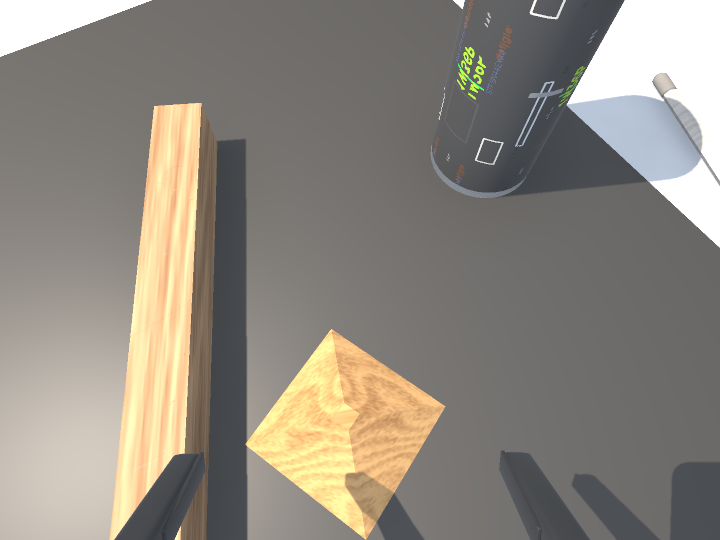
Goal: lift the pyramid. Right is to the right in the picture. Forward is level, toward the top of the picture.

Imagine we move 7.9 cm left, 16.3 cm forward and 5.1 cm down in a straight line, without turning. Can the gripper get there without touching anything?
Yes.
